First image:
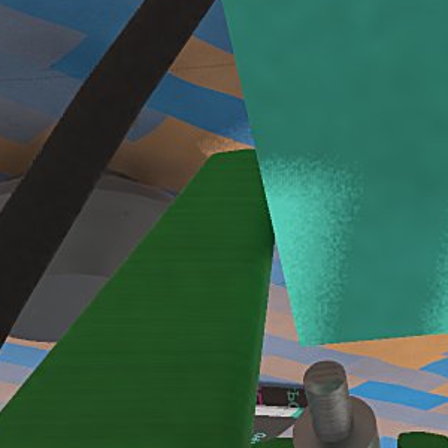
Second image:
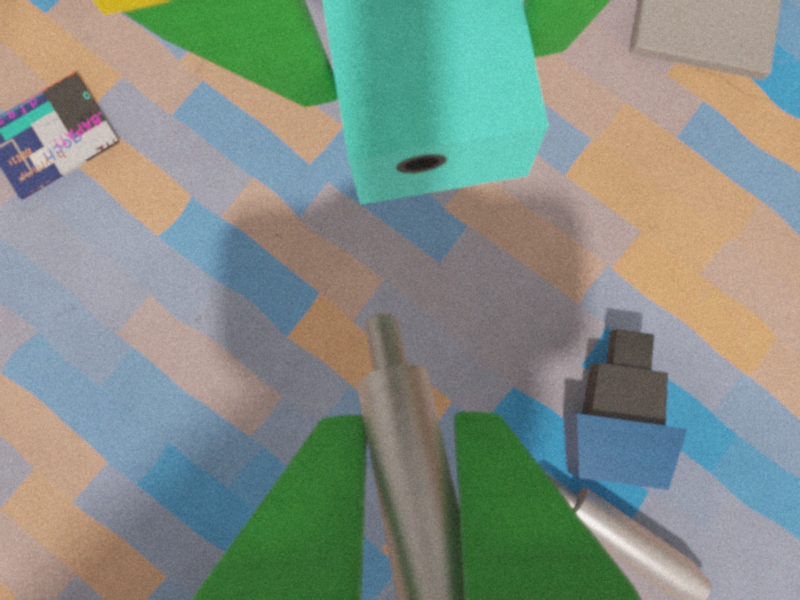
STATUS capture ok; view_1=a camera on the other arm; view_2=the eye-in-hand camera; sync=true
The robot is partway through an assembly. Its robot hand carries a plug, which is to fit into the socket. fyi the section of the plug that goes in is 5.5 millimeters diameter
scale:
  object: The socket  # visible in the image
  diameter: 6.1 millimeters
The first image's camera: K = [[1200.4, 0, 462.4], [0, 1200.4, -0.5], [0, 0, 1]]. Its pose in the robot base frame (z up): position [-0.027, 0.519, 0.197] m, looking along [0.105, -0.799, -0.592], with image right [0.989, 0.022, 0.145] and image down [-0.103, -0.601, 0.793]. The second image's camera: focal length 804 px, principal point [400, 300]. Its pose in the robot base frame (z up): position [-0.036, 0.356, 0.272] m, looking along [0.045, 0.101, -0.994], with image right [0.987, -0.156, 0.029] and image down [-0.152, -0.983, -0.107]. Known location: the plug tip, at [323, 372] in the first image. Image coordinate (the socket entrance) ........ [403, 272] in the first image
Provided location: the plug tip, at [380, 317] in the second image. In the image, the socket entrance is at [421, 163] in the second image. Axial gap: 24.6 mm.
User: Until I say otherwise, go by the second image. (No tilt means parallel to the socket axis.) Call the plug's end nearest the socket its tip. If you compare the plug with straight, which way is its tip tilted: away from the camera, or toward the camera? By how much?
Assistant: Away from the camera, 17 degrees
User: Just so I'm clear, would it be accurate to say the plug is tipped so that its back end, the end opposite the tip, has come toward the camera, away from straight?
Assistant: Yes
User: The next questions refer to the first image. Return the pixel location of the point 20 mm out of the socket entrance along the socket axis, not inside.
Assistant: [408, 348]
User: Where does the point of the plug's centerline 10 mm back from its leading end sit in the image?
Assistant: [333, 423]
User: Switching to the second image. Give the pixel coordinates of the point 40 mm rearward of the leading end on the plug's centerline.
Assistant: [432, 570]
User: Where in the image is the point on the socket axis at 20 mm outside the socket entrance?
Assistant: [442, 279]
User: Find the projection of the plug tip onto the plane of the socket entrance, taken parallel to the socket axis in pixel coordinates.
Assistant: [356, 174]
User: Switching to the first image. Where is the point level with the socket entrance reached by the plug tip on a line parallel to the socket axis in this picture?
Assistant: [305, 281]
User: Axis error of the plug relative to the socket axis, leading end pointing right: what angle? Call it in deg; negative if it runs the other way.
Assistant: -1
